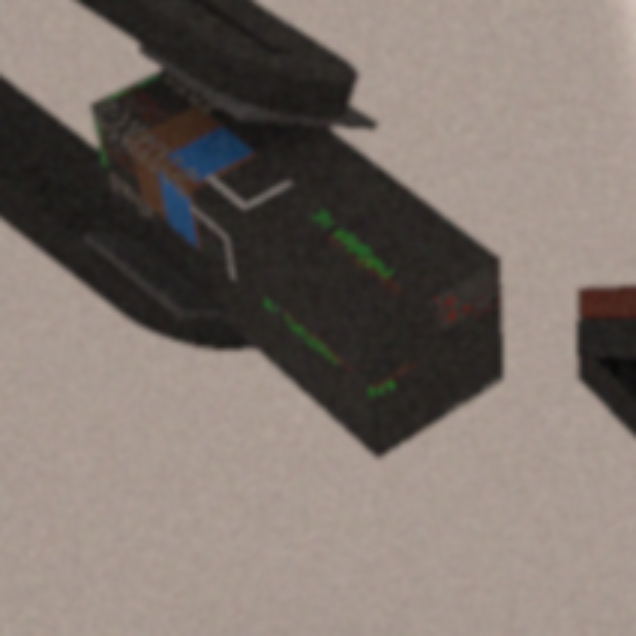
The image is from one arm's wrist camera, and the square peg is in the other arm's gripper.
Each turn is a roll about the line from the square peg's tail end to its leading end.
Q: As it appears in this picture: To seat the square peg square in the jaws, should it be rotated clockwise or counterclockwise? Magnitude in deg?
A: 31 deg clockwise
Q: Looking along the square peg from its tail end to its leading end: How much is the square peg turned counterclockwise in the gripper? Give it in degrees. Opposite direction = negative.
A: -31
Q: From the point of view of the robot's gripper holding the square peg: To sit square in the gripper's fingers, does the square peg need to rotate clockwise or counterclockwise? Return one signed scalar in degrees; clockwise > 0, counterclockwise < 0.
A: -31
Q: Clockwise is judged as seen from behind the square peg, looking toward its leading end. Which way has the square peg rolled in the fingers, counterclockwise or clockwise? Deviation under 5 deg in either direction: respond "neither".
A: clockwise
